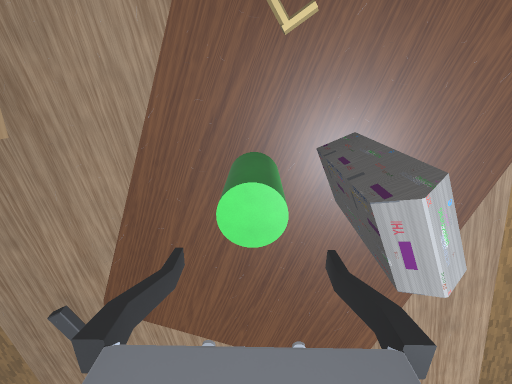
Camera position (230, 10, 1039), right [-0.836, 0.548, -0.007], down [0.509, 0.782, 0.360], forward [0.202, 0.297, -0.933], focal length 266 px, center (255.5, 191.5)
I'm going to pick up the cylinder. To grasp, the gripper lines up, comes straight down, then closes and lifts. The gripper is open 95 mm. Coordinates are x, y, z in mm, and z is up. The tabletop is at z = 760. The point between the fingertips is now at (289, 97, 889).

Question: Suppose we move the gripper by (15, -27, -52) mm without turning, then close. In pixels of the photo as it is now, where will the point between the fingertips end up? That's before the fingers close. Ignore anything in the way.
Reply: (222, 206)

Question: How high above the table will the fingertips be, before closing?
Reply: 76 mm

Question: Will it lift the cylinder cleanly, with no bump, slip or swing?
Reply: No

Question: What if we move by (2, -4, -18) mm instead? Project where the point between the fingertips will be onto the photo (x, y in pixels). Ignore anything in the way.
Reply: (250, 240)

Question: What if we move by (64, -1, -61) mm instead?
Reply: (197, 249)
